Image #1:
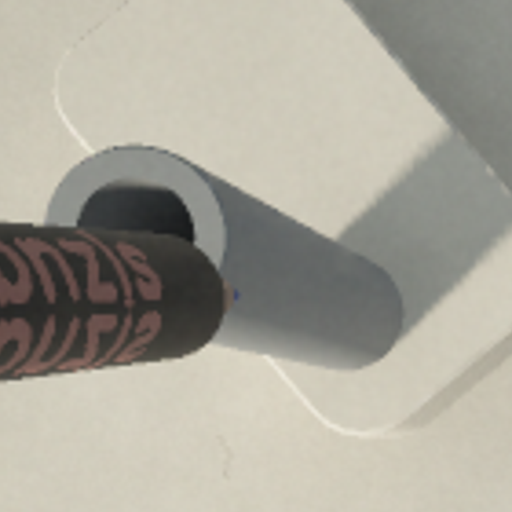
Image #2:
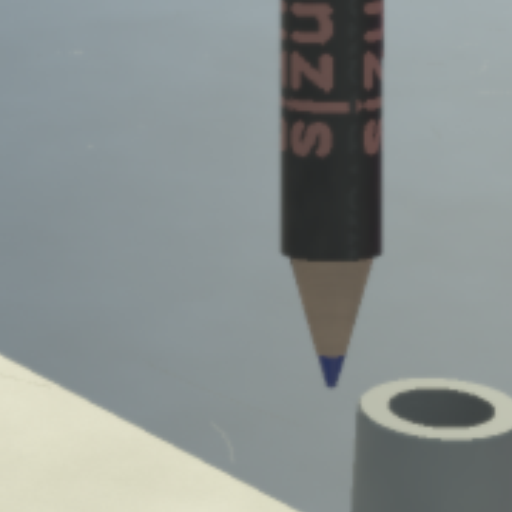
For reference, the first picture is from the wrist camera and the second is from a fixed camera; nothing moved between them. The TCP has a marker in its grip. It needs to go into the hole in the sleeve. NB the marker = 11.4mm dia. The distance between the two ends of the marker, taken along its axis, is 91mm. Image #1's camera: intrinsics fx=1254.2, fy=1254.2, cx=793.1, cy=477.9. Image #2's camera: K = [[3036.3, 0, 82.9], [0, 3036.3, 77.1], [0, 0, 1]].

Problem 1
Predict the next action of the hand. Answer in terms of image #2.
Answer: Tilt the marker's rear end 3° right and 8° toward the camera, pivoting on its leading end. Shift the marker 12.5 mm right and 2.4 mm away from the camera. Then guide it straight in.
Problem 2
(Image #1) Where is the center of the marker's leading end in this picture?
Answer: [234, 295]
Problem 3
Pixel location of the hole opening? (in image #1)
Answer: [135, 235]
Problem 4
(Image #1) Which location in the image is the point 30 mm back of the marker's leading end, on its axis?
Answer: [74, 299]
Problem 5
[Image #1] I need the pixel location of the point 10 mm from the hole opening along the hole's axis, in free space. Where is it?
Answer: [88, 217]
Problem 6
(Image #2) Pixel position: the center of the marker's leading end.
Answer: [331, 386]
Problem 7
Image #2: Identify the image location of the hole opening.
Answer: [441, 407]
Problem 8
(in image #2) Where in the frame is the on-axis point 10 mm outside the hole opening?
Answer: [446, 325]
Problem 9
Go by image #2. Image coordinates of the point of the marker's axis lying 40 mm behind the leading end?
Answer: [331, 34]
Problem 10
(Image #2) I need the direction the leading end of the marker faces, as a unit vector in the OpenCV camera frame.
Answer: [0.01, 0.99, 0.14]
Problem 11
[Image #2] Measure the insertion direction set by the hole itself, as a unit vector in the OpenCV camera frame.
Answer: [-0.03, 0.96, 0.27]
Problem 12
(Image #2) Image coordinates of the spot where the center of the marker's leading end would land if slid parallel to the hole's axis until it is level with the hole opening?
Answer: [329, 408]
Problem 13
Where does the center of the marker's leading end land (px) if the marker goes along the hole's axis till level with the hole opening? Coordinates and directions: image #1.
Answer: [243, 298]
